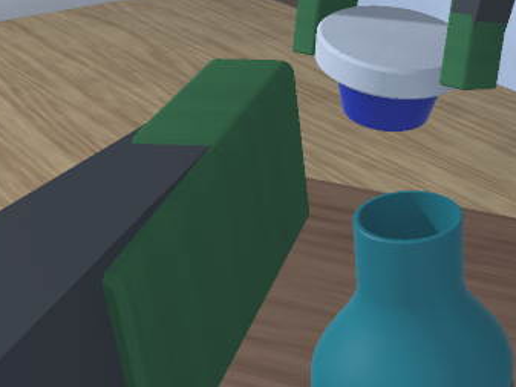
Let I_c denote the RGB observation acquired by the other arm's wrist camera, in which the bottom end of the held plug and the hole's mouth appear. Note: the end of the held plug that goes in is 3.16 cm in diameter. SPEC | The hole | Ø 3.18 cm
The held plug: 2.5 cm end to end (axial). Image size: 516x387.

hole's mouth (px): (408,214)
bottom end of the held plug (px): (386,109)
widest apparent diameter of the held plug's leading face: 87 px
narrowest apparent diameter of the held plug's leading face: 42 px
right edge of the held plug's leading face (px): (428,113)
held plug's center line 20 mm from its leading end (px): (393,50)
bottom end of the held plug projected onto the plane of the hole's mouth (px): (390,218)
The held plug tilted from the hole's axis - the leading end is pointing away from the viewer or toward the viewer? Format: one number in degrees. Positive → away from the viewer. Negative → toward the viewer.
7
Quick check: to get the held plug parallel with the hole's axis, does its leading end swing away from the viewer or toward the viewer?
toward
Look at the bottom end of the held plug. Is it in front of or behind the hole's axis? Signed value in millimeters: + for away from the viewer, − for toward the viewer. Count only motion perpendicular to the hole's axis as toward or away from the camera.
-2
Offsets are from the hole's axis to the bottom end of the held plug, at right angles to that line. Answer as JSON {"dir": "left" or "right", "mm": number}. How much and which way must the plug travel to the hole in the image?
{"dir": "right", "mm": 6}
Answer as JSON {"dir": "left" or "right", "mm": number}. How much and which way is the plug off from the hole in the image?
{"dir": "left", "mm": 6}
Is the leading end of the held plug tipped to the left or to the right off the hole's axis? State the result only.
left
